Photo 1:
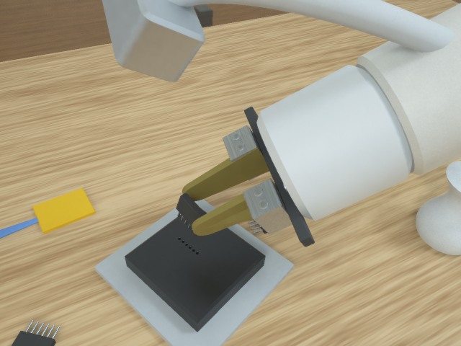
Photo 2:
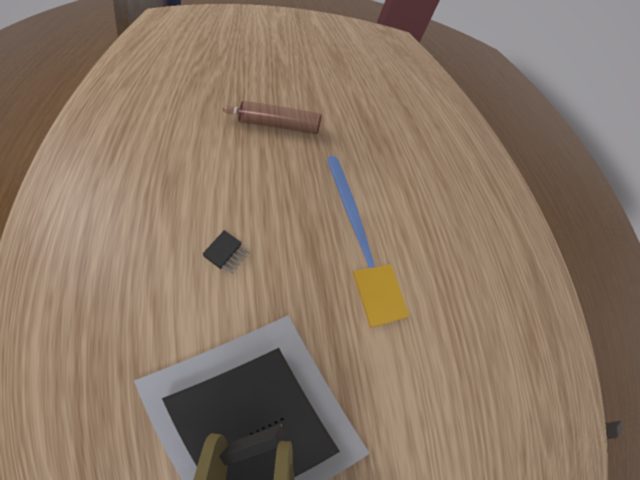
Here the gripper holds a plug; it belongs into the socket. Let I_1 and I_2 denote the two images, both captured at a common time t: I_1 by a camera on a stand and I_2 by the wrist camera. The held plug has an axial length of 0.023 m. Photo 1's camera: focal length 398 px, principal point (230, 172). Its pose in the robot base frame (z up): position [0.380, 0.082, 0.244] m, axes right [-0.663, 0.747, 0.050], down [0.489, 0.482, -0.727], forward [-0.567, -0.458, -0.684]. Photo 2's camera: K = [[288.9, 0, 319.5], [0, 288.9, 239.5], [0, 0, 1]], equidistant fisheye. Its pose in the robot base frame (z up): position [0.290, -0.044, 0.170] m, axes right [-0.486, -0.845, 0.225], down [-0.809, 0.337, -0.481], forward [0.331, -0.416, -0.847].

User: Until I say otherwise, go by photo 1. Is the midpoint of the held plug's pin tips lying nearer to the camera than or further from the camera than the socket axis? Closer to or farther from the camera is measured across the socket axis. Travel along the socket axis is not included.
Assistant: Nearer
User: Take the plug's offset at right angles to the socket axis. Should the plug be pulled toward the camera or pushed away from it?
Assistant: pushed
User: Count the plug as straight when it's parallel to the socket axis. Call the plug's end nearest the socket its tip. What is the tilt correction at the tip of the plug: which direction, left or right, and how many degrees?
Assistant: Right, 13.0°
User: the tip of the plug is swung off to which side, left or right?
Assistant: left
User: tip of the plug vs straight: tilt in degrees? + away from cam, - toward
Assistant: +10.2°
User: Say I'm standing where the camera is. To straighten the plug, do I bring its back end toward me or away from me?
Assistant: Away
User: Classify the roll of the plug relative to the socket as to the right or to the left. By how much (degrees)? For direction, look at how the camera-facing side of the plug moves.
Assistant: Left, 1.9°
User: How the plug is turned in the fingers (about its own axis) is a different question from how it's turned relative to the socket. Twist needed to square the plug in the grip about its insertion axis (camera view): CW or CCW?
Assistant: CW
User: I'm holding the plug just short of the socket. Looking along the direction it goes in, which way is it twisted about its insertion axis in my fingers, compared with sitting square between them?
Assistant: Counterclockwise
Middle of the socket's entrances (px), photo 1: (188, 245)
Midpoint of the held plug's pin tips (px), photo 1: (187, 225)
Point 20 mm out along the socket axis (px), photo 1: (187, 227)
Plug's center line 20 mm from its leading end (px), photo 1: (194, 209)
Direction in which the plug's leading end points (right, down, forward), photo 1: [-0.29, 0.59, 0.75]
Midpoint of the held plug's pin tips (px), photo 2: (261, 432)
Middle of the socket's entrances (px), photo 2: (266, 427)
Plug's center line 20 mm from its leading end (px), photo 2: (250, 449)
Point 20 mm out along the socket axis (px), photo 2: (269, 433)
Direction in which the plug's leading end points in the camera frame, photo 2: [-0.01, 0.33, 0.95]
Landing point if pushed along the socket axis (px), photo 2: (259, 424)
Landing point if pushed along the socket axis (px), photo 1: (188, 250)
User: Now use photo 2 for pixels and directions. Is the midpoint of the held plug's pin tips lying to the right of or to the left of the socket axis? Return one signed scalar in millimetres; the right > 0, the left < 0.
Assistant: -3.7
